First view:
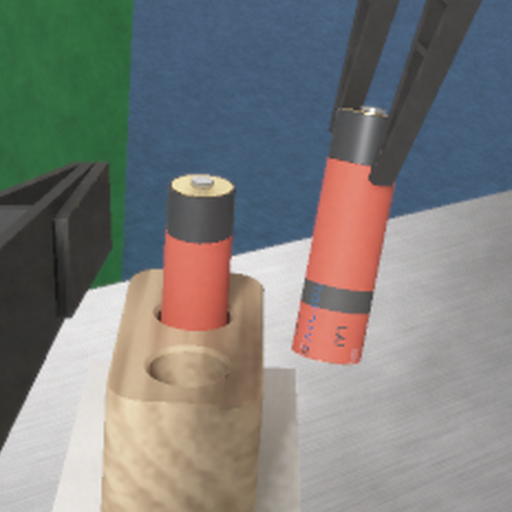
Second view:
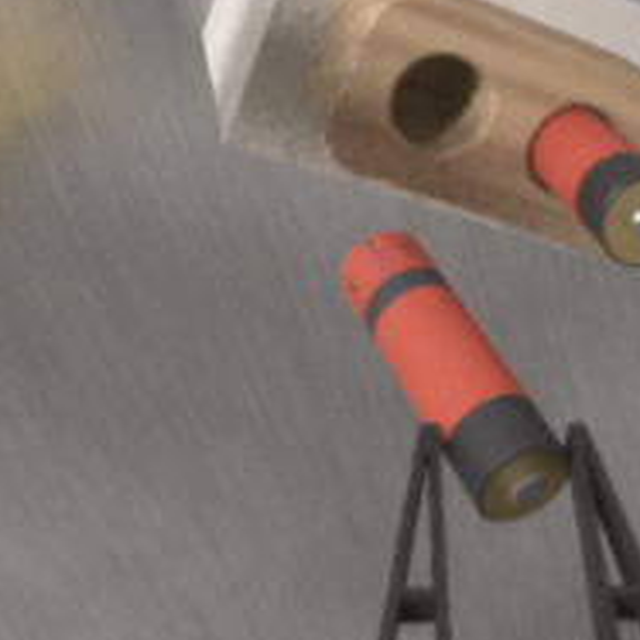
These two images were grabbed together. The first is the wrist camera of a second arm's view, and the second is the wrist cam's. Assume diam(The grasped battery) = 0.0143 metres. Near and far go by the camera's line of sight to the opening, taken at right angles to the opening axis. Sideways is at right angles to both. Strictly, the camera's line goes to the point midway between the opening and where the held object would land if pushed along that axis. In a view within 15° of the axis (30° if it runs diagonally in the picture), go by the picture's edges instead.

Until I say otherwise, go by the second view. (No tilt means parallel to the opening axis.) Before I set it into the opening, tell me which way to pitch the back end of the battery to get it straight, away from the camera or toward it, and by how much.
Toward the camera by 17°

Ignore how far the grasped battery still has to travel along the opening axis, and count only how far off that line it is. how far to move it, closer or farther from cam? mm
closer, 17 mm

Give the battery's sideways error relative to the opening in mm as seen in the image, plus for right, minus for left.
-22 mm

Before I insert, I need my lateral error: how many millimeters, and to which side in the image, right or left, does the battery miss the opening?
22 mm, left

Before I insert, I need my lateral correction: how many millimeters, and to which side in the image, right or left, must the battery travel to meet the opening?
22 mm, right

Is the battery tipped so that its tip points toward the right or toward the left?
Its tip points toward the left.

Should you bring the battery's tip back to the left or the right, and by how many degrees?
The right, 4°
